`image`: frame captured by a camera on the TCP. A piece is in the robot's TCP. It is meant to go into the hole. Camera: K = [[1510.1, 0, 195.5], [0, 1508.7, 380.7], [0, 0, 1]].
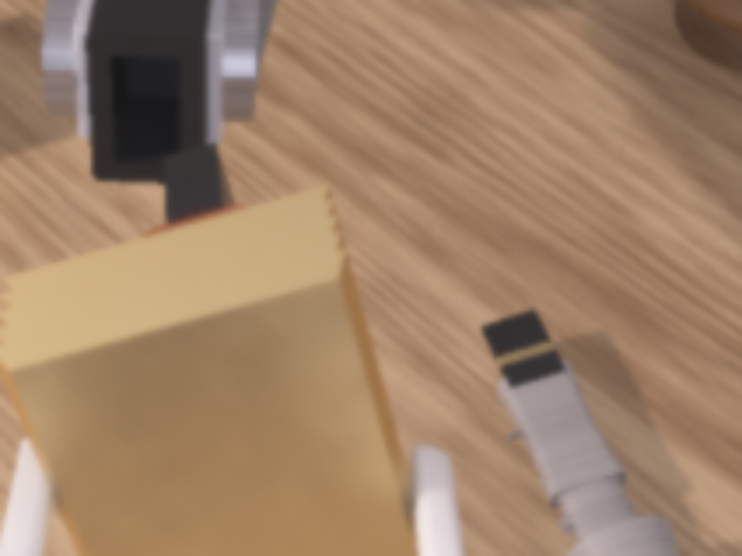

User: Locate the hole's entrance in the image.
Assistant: (146, 112)
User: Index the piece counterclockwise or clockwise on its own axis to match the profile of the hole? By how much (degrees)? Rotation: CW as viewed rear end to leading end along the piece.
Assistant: clockwise, 17°
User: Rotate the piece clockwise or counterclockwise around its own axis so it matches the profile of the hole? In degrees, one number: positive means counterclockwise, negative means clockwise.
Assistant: -17
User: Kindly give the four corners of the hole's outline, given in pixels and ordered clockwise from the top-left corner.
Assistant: (110, 55), (179, 58), (180, 166), (114, 163)
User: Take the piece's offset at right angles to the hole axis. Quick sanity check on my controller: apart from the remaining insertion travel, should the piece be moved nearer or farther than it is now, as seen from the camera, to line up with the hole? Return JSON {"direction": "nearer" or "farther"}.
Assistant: {"direction": "nearer"}
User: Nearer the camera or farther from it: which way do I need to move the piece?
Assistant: Nearer the camera.
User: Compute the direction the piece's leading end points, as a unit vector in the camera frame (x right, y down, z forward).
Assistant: [-0.03, -0.51, 0.86]
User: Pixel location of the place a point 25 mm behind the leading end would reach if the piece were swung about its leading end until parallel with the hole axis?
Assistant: (195, 320)
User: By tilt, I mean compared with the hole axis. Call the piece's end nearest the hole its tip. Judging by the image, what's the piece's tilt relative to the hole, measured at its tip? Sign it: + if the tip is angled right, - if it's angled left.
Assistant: -4°
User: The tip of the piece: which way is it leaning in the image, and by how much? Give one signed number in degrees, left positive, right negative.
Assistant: 4°
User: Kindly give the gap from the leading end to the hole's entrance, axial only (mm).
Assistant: 16.3 mm
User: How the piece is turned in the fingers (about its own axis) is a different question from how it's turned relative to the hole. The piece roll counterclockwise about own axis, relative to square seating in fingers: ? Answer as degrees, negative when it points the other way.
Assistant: 18
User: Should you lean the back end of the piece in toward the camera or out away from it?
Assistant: away
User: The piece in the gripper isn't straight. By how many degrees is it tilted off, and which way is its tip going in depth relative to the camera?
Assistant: 16°, tip away from the camera
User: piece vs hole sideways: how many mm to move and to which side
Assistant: 10.4 mm, left
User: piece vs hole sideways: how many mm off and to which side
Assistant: 10.4 mm, right
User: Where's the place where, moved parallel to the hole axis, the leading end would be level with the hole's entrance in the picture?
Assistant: (213, 133)
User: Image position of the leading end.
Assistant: (206, 201)
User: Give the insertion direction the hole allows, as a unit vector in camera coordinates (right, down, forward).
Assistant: [0.07, -0.71, 0.70]
